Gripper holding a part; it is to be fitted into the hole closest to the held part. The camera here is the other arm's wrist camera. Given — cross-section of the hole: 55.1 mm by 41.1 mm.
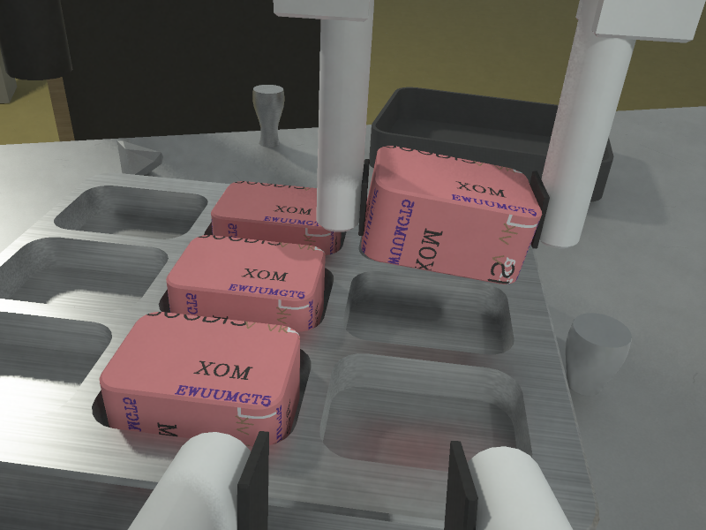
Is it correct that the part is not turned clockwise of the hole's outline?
Yes
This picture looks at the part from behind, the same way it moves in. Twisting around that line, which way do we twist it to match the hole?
Clockwise.
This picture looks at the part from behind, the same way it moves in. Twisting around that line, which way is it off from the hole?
Counterclockwise.
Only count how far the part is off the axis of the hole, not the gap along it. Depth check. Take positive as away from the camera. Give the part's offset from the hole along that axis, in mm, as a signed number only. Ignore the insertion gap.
+1
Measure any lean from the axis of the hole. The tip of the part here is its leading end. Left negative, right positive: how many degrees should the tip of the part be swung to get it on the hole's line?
7°
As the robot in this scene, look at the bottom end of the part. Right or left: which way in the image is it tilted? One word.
left
